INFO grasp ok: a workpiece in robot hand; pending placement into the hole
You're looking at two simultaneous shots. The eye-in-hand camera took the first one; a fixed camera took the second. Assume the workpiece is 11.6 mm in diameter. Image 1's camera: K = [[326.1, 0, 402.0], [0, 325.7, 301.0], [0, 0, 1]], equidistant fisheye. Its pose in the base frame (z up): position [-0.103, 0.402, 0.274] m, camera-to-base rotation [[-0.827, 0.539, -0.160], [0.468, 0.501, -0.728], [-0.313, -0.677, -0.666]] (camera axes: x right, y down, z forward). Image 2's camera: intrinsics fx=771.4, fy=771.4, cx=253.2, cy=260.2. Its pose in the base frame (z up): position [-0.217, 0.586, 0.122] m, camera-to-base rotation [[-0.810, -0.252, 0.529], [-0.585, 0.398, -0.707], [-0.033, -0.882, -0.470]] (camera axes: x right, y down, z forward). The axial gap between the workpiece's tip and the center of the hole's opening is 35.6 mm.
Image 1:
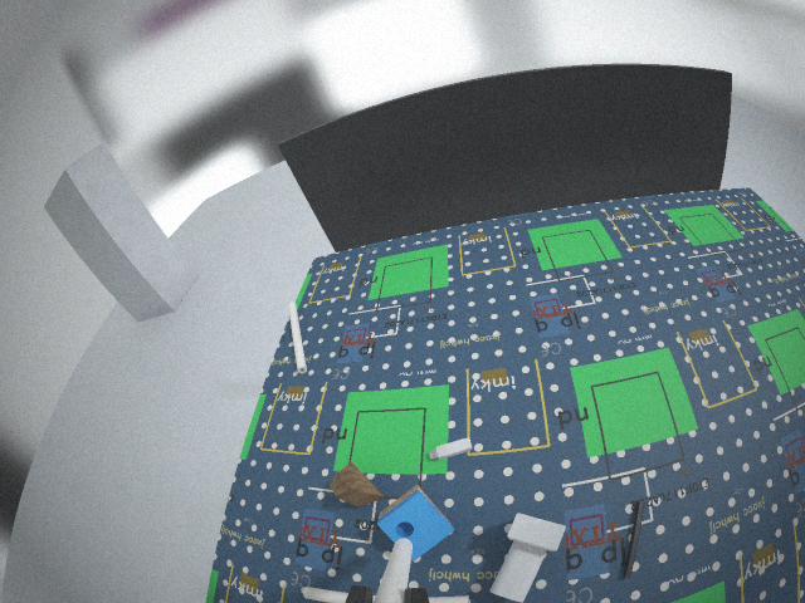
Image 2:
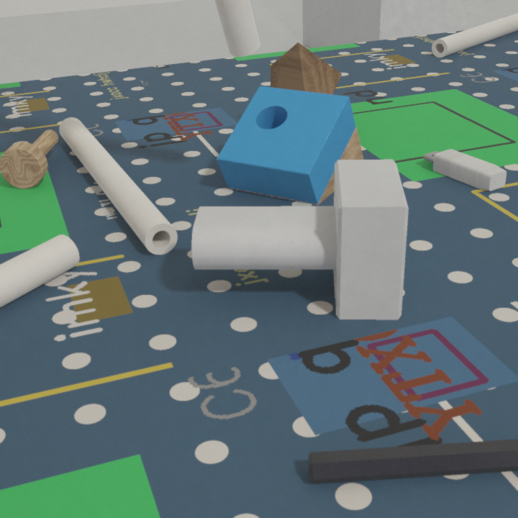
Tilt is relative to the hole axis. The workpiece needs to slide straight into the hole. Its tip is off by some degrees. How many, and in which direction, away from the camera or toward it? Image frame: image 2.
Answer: 4 degrees, toward the camera.

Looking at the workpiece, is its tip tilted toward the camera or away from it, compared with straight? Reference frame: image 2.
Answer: toward

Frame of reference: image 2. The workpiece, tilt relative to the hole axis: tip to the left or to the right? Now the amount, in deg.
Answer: Left, 3 degrees

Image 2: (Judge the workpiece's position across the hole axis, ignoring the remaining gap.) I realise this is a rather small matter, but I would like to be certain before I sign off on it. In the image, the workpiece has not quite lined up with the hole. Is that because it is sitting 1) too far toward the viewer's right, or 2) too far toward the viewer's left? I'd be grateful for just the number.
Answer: 2

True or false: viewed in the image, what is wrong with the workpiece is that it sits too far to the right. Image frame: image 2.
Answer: False
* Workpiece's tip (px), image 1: (403,546)
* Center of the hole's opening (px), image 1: (404,529)
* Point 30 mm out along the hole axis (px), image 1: (404,542)
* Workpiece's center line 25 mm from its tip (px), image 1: (400,557)
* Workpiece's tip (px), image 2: (244,47)
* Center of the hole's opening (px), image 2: (271,117)
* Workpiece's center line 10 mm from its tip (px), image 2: (238,23)
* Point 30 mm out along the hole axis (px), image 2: (252,58)
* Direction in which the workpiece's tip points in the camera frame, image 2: [0.22, 0.64, 0.74]
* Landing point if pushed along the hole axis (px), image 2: (268,117)
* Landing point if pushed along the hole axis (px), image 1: (403,531)
